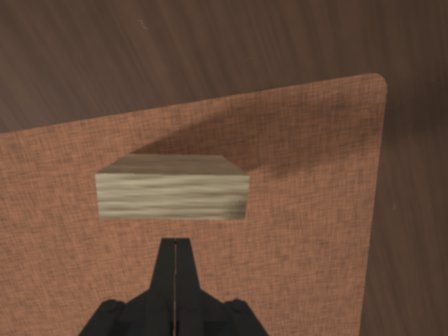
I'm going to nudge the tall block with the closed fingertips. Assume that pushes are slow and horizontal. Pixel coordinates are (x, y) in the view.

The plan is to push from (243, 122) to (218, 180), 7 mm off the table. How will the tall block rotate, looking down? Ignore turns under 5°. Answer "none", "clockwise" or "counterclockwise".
clockwise
